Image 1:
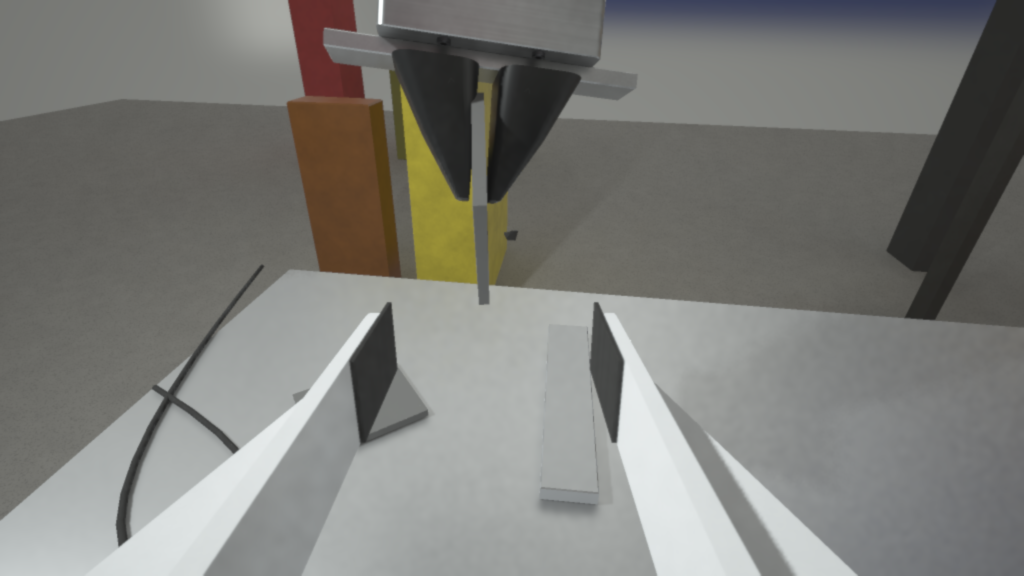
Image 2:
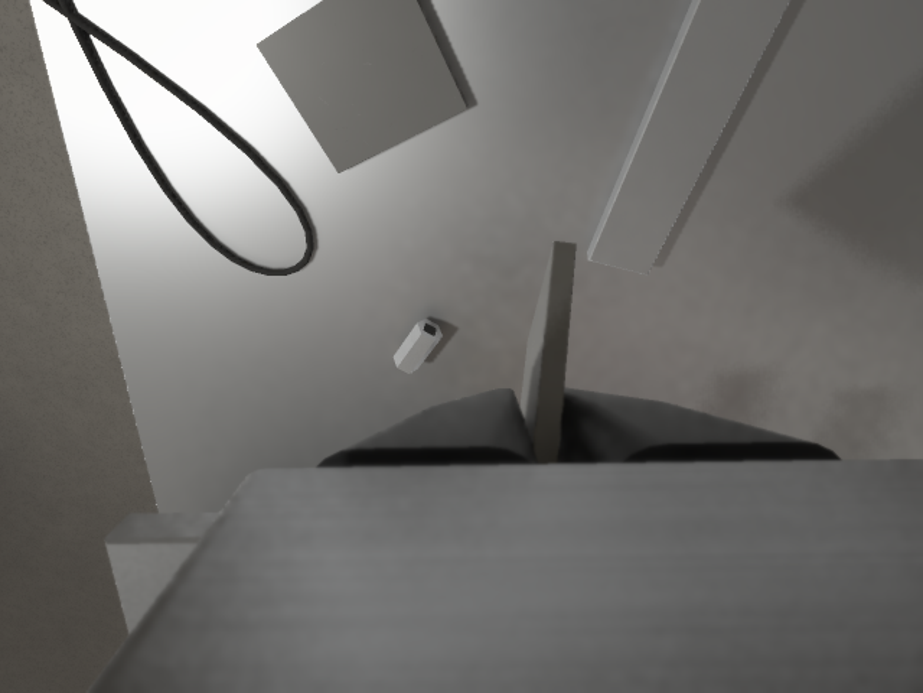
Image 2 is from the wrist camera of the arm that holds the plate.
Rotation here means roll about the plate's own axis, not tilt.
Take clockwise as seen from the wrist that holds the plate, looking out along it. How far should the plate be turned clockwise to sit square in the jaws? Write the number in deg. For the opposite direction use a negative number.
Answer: -9

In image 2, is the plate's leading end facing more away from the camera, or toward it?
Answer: away
